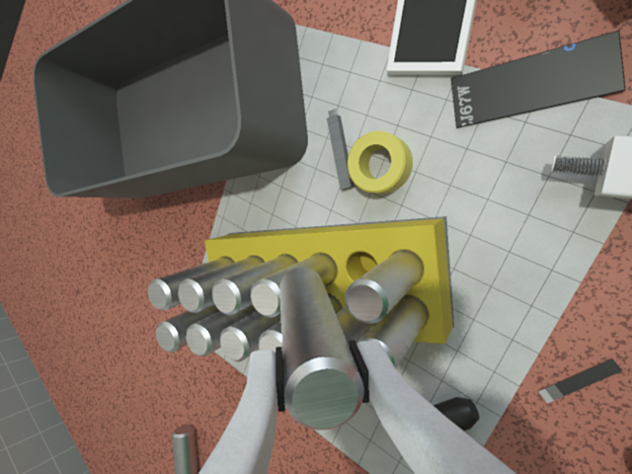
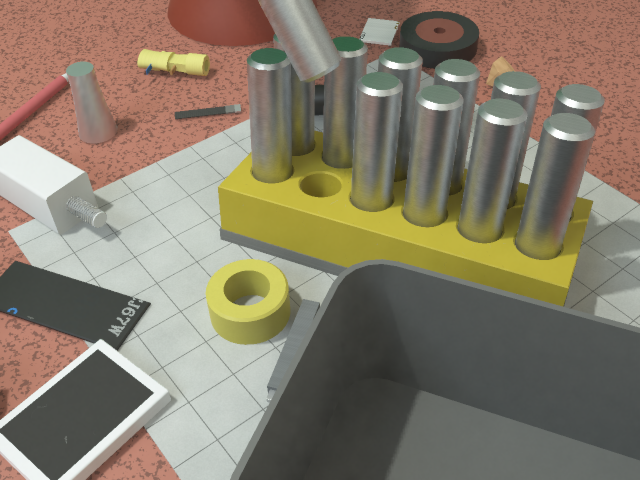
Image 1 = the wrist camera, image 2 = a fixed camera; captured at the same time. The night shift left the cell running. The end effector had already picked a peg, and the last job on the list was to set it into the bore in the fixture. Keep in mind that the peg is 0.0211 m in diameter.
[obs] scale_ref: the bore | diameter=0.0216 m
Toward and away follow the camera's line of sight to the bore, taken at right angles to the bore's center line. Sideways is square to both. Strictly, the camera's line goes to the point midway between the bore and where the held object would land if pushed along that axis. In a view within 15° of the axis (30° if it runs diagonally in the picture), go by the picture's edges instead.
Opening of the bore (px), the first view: (361, 268)
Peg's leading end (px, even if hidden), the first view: (301, 287)
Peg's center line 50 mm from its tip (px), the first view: (310, 330)
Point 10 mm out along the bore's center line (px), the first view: (355, 272)
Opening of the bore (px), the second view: (320, 183)
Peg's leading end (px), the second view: (322, 73)
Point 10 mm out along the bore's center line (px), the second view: (321, 167)
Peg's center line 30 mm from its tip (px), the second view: (291, 12)
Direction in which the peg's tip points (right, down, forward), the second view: [0.47, 0.83, 0.31]
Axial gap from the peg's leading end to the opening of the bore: 68 mm
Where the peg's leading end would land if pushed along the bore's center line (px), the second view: (320, 193)
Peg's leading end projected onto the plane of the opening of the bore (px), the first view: (355, 257)
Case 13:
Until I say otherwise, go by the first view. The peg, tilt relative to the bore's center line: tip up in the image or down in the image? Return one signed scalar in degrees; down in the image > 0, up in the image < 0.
-19
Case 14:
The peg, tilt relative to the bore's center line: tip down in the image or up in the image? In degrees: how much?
Up, 19°
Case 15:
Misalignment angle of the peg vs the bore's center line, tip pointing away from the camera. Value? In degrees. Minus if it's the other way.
+29
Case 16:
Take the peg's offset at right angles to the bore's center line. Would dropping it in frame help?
Yes
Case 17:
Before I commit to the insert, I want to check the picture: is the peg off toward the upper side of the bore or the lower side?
It's off toward the upper side in the picture.
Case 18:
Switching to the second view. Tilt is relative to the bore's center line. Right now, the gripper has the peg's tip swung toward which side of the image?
Right
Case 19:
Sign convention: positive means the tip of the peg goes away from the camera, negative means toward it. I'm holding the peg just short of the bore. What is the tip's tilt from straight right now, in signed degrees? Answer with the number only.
-20
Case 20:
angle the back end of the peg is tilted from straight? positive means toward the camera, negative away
-20°
